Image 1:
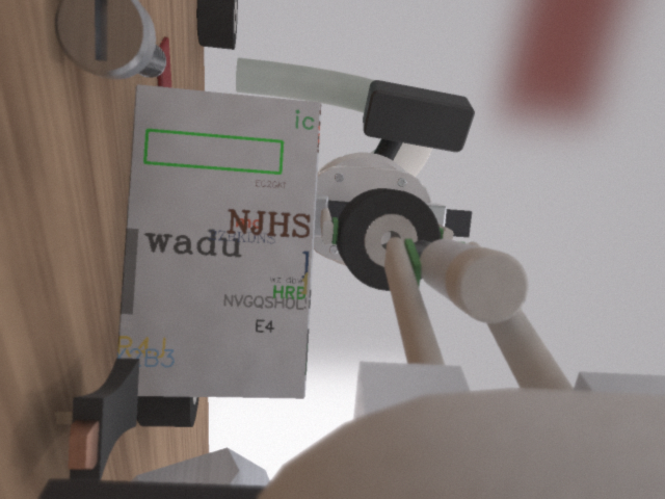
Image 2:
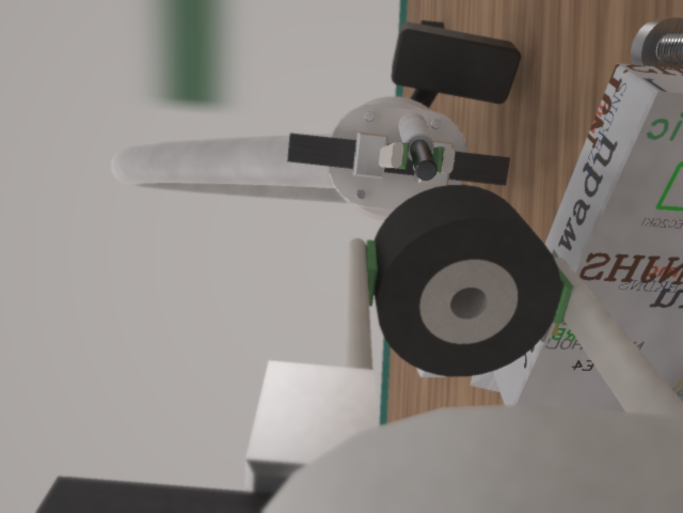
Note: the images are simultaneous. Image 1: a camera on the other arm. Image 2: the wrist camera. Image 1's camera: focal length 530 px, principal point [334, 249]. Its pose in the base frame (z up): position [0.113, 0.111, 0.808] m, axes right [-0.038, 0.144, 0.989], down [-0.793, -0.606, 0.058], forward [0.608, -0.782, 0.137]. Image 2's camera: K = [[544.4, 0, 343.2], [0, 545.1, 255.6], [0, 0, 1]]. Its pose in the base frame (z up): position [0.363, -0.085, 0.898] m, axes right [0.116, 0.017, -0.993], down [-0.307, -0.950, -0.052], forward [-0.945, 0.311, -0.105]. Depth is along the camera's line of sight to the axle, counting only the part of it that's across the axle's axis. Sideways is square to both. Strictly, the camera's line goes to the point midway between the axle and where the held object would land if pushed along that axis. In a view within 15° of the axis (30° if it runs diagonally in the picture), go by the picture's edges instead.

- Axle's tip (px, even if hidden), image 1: [421, 254]
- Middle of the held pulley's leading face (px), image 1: [391, 241]
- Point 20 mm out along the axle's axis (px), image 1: [407, 247]
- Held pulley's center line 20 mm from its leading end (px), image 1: [382, 235]
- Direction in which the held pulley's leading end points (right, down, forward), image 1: [0.09, 0.14, -0.99]
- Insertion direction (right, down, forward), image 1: [0.04, 0.09, -1.00]
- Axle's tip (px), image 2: [426, 170]
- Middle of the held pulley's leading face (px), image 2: [448, 259]
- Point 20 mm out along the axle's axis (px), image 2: [433, 193]
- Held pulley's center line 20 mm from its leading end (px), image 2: [467, 301]
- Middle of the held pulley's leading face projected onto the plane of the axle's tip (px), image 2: [422, 172]
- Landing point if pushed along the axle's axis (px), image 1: [425, 257]

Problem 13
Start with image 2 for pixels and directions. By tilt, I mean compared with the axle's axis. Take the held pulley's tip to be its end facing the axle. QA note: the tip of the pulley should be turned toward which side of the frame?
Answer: Right

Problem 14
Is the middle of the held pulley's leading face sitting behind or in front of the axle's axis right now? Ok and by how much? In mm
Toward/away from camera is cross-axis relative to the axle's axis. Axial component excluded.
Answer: Behind, 0.3 mm

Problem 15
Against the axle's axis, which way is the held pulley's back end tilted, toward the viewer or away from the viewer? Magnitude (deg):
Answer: Toward, 1°

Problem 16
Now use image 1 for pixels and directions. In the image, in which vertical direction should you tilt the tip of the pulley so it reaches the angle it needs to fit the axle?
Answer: Up

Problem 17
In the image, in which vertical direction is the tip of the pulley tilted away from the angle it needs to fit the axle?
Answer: Down
